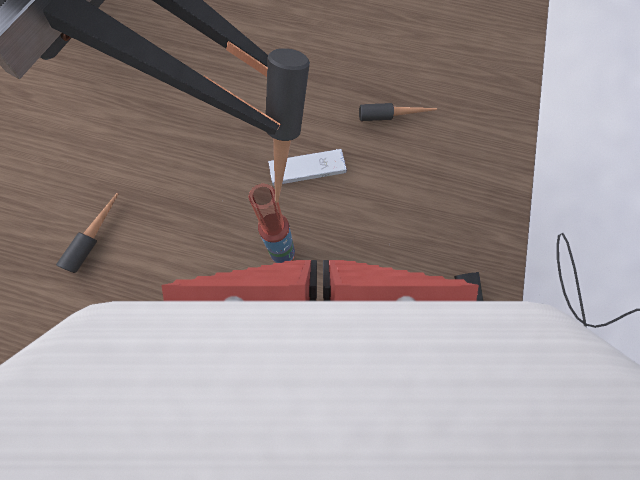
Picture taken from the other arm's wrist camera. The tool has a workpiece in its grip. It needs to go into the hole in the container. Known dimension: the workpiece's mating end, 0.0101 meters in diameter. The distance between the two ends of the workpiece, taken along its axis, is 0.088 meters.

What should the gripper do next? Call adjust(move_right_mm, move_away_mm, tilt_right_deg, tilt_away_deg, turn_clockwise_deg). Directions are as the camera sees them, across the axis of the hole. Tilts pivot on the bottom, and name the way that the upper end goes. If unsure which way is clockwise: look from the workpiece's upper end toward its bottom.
adjust(-7.5, 7.6, -15, -17, 0)

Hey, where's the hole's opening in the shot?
(262, 195)

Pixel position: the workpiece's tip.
(276, 201)

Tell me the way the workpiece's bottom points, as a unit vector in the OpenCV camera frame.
[-0.16, 0.61, 0.78]

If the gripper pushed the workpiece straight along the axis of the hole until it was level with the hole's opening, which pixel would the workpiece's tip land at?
(277, 202)

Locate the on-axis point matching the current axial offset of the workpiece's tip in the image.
(262, 194)
